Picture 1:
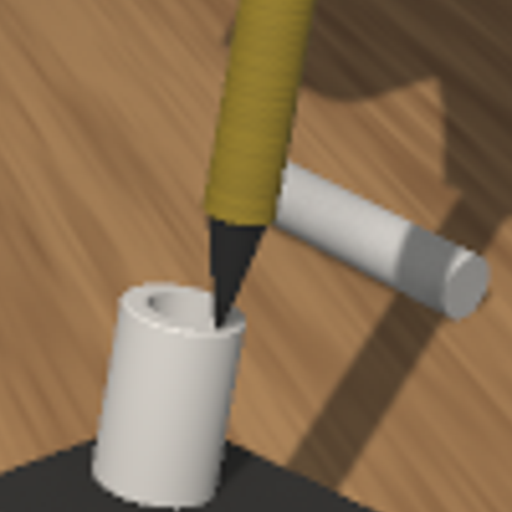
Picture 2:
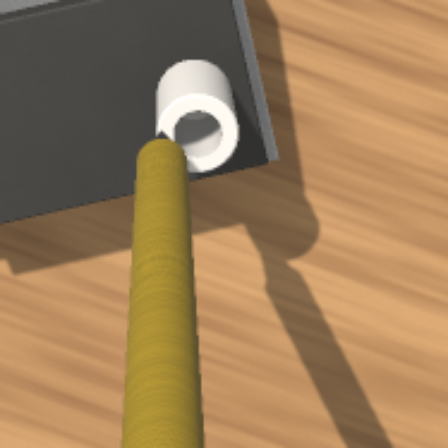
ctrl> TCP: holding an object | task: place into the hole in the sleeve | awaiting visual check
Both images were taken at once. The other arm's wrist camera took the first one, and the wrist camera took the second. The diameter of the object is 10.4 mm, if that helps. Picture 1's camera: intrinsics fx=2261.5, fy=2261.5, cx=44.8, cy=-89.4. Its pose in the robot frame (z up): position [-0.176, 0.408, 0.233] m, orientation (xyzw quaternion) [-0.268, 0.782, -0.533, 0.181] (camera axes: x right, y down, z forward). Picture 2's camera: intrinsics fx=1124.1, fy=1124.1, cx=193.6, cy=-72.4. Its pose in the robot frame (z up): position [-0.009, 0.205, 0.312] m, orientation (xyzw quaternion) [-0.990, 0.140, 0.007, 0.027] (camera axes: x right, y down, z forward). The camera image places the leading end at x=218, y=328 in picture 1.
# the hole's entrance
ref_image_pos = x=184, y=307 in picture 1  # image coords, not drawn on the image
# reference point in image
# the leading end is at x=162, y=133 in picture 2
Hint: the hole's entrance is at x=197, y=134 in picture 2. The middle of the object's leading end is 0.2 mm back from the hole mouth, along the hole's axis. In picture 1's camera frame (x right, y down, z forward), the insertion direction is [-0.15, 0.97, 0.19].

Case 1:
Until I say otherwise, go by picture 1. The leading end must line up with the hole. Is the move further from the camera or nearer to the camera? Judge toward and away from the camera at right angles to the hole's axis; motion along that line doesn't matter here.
Further
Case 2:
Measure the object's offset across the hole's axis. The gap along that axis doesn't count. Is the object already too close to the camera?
Yes
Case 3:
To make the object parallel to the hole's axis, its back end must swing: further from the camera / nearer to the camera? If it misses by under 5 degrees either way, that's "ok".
ok
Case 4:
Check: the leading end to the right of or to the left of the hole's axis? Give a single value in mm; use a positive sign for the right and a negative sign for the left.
5.2
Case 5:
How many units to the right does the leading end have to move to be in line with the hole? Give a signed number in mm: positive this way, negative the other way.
-5.2
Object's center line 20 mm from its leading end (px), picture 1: x=242, y=193
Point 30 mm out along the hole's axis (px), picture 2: x=203, y=189
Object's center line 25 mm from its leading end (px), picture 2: x=162, y=177
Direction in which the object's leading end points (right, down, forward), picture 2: [-0.03, -0.17, 0.98]
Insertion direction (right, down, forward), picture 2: [-0.03, -0.18, 0.98]
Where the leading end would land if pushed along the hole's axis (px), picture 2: x=162, y=132
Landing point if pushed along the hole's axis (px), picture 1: x=218, y=329
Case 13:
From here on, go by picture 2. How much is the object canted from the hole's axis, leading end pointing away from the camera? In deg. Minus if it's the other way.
0.1
